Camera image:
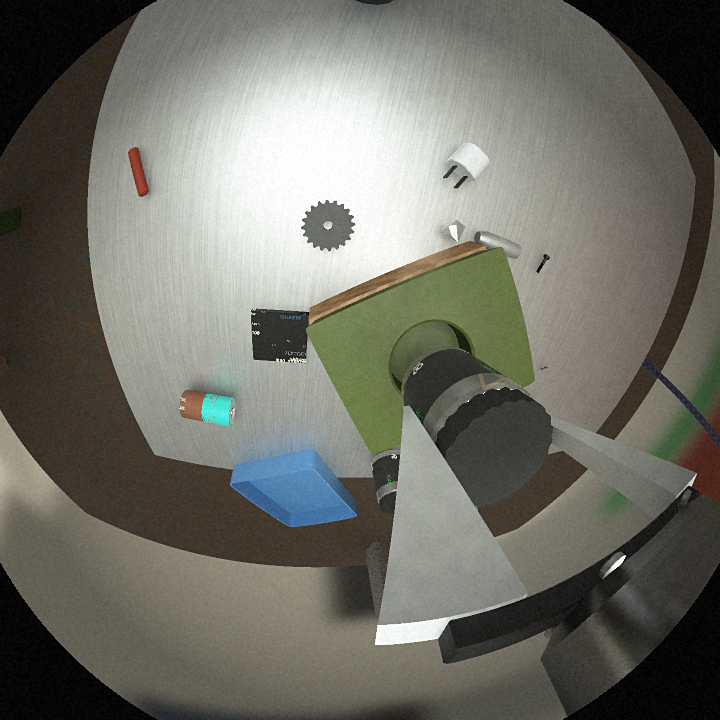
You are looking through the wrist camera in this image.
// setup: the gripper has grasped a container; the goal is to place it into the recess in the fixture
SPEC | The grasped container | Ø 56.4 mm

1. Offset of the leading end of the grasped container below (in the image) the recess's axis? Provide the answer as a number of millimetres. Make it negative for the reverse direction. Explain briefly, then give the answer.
Leading end at x=442, y=387, recess at x=433, y=365
Gap along the axis ≈ 22.6 mm
Pushed straight in, it lands at x=433, y=374
Its miss has a component of 9.9 px toward the bottom of the picture
Scale that way ≈ 1.29 px/mm
Offset = 9.9 / 1.29 = 7.7 mm
Final answer: +7.7
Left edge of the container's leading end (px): x=403, y=388
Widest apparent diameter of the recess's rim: 85 px
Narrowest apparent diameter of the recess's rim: 77 px
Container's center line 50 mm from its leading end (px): x=472, y=424
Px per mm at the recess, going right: 1.3
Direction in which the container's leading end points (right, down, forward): [-0.02, -0.27, 0.96]
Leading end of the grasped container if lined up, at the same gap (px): x=443, y=376
